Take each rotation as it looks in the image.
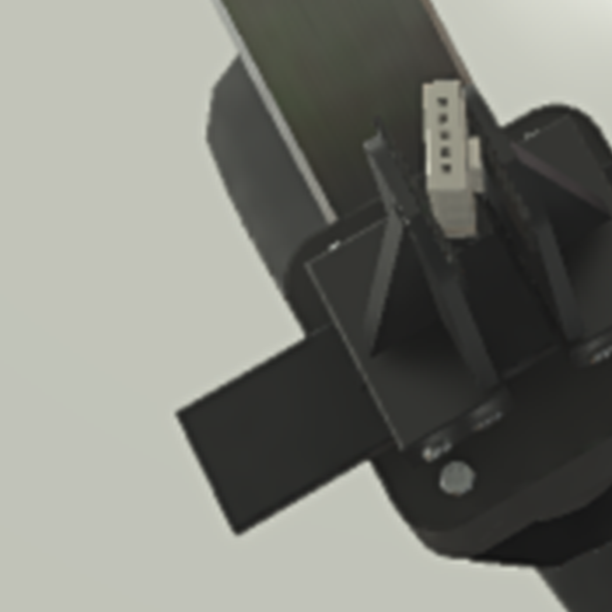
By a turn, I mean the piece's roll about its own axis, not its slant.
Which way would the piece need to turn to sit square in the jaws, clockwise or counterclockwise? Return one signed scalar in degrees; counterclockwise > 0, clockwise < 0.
+25
